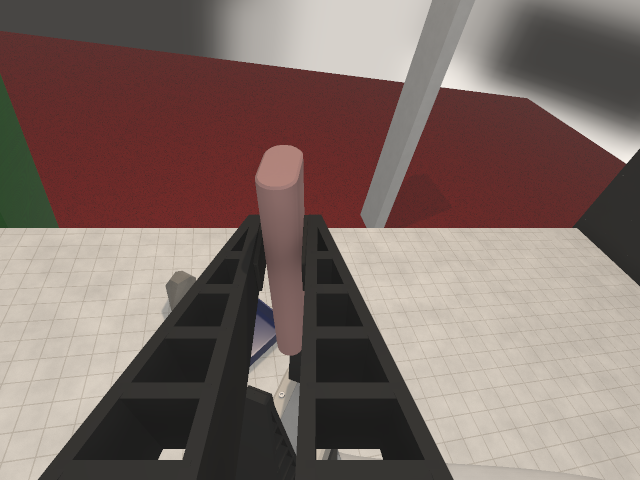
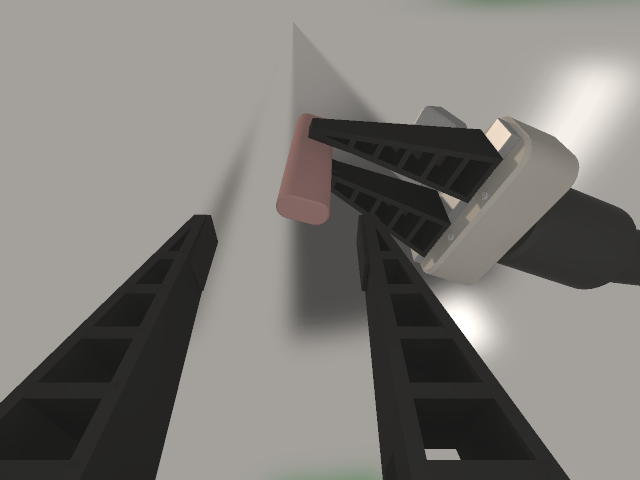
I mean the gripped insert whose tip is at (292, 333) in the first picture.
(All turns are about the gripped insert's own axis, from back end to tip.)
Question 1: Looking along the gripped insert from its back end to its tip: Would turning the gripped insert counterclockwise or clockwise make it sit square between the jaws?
counterclockwise
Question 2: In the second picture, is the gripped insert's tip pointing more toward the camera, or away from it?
toward
